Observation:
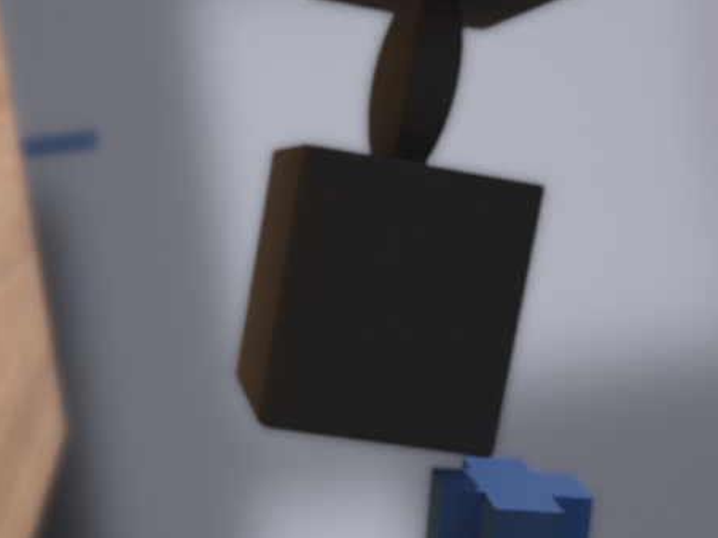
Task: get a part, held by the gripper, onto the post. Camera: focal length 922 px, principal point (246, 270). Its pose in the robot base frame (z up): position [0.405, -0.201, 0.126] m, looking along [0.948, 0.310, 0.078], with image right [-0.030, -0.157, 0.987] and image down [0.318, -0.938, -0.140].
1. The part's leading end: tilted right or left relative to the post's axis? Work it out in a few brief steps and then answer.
Leading end at (352, 413)
30 mm back along its center line: (410, 89)
If it were straight, that would be at (375, 84)
The difference has a component of 33.5 px right
At about 11.33 px/mm, that's 33.5 / 11.33 = 3.0 mm
Its tail end leans asin(3.0 / 30) = 6° that way, so its leading end points left
So: Left
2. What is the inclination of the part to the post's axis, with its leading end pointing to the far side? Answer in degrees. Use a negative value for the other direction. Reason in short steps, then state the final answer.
If it were straight, the part would be seen about 74° from end-on
It's seen about 78° from end-on
Its tail end leans 78 - 74 = 4° to the far side, so its leading end points to the near side
So: -4
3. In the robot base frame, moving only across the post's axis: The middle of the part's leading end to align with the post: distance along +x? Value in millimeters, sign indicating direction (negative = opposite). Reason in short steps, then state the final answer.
Move right ≈ 13.9 mm, along [-0.20, -0.29, 0.94]
Move to the far side ≈ -6.1 mm, along [0.87, 0.38, 0.31]
x: 13.9 × -0.2 + -6.1 × 0.87 = -8.1 mm
So: -8.1
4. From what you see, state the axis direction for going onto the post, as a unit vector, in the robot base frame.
[0.45, -0.88, -0.18]
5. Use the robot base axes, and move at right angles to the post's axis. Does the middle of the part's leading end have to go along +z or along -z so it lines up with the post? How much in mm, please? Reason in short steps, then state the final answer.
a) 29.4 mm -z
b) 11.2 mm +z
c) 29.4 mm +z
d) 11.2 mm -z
Move right ≈ 13.9 mm, along [-0.20, -0.29, 0.94]
Move to the far side ≈ -6.1 mm, along [0.87, 0.38, 0.31]
z: 13.9 × 0.94 + -6.1 × 0.31 = 11.2 mm
So: b
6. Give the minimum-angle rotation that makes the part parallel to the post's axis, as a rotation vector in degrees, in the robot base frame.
[-6, -4, 3]
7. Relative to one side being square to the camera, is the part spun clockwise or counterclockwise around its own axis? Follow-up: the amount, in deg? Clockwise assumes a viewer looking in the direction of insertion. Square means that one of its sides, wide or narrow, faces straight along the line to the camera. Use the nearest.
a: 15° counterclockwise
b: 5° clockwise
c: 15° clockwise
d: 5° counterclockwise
a
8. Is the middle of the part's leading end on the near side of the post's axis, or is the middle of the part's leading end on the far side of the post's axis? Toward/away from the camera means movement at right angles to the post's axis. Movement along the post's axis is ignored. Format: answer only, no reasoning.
Far side
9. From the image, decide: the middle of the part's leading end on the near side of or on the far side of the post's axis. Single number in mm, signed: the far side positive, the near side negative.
6.1
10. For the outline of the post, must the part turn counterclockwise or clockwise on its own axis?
Clockwise
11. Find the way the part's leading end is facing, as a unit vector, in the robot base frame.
[0.39, -0.87, -0.29]
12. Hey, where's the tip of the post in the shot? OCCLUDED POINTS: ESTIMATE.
(509, 481)
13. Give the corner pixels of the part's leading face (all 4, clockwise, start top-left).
(232, 374), (424, 401), (499, 461), (258, 428)
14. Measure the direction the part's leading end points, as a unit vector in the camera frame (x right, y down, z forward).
[-0.16, 0.98, 0.08]
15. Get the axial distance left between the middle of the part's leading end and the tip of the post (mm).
2.5 mm
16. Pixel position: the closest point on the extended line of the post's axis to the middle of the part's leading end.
(512, 452)
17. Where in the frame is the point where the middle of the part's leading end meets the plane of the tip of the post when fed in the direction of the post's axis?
(350, 439)
